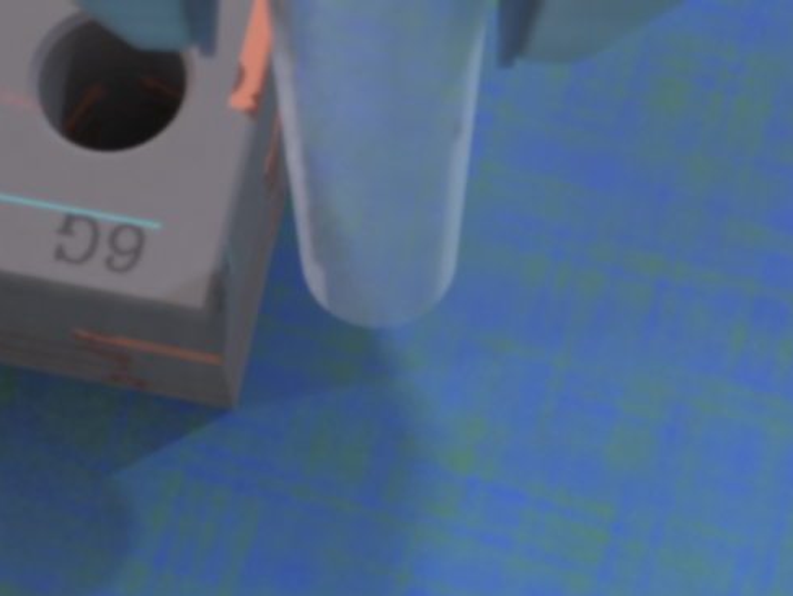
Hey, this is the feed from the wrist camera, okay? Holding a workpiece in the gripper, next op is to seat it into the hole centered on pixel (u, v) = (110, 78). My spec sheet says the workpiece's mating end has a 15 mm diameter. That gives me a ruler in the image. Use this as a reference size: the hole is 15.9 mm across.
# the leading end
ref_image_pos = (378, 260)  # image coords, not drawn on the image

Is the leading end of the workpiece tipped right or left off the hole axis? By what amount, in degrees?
1.1° right
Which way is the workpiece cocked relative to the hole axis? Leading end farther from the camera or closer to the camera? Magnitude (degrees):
2.2° closer
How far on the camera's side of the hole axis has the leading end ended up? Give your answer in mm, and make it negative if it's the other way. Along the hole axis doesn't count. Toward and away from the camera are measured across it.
26
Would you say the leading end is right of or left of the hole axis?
right
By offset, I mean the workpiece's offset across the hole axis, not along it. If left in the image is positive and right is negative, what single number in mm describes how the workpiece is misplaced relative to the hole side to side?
-24 mm
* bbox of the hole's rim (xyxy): [36, 11, 185, 148]
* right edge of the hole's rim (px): (185, 65)
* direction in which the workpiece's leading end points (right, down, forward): [0.07, 0.26, 0.96]
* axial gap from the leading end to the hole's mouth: 2 mm
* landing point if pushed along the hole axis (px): (378, 268)
